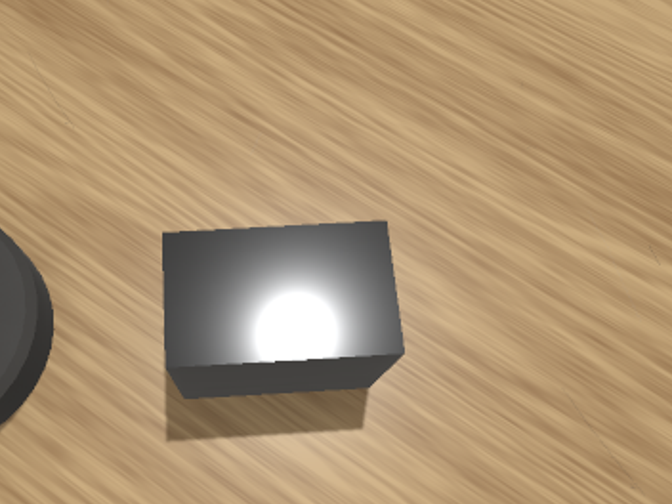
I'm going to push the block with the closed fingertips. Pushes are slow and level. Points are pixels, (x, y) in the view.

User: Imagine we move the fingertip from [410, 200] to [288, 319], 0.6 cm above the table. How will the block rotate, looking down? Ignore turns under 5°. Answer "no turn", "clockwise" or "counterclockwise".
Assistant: clockwise
